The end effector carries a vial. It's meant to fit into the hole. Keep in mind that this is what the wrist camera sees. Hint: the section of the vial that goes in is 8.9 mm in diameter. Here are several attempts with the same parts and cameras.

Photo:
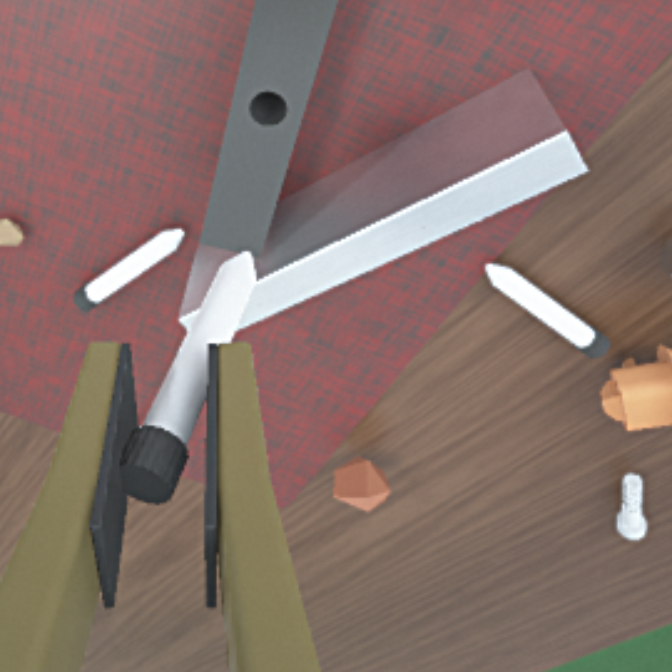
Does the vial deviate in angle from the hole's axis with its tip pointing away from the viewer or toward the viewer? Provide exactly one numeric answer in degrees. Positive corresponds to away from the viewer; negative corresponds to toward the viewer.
-3
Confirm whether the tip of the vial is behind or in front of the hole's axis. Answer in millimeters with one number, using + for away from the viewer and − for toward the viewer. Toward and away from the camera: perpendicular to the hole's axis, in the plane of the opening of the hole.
9
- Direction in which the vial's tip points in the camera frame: [0.31, -0.57, 0.76]

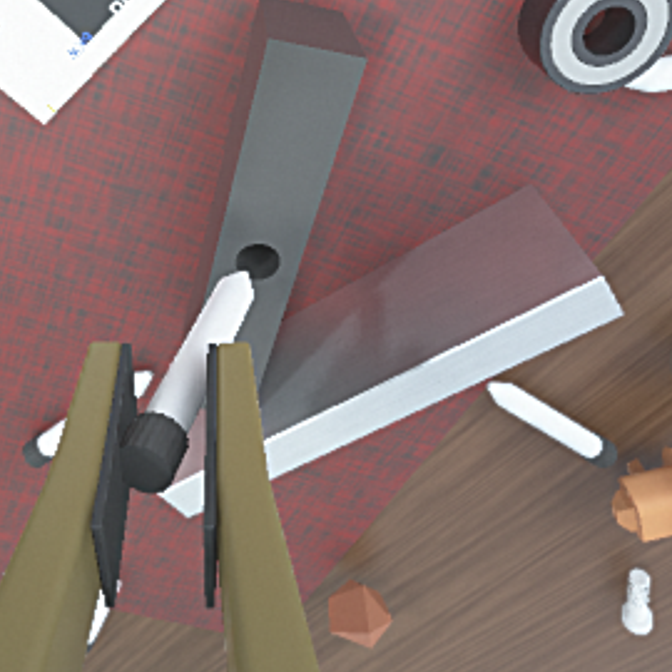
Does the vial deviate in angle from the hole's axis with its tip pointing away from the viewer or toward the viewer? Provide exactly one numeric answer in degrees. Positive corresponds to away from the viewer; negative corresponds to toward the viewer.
6
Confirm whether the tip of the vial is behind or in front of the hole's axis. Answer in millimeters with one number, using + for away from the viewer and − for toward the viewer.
-3
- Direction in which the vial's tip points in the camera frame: [0.29, -0.44, 0.85]

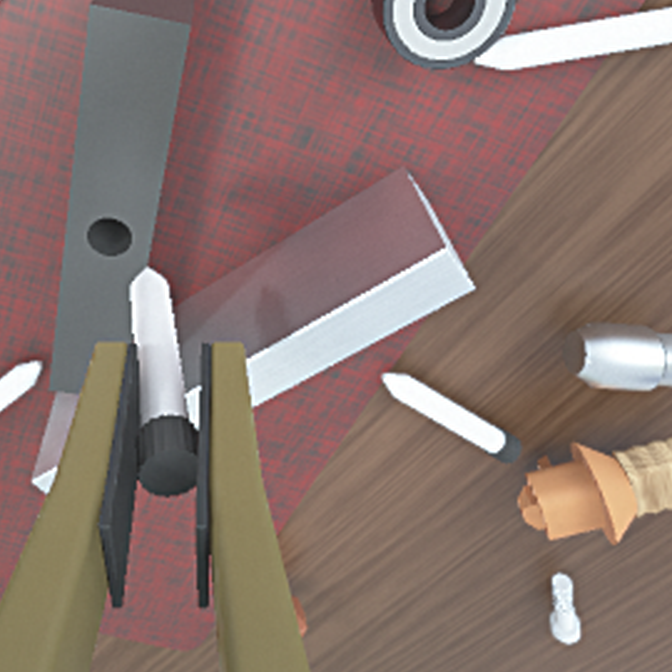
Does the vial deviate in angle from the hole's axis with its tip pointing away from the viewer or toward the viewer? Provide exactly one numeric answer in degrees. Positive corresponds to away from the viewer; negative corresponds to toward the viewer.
5
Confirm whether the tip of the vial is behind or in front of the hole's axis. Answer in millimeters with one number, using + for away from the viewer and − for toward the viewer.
1
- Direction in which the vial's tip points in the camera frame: [-0.16, -0.46, 0.87]

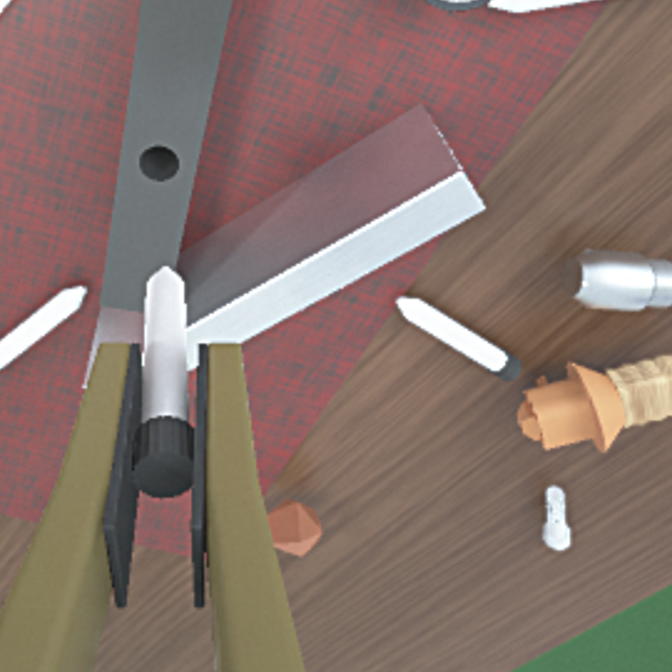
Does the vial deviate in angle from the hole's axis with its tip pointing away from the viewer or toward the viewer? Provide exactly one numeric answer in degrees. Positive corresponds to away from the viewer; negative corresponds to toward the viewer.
6
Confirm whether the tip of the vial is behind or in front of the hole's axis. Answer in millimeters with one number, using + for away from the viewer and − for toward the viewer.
8
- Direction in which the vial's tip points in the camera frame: [-0.07, -0.47, 0.88]

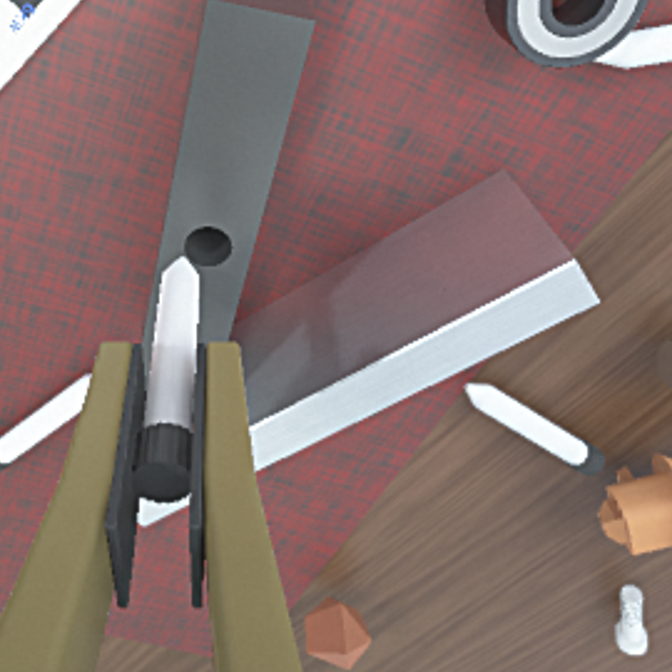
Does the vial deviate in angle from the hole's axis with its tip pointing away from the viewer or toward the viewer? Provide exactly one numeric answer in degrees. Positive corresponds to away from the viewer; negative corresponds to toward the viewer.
-1
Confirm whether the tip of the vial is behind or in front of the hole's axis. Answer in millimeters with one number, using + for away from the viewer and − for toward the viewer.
4
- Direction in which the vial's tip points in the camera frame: [0.00, -0.53, 0.85]
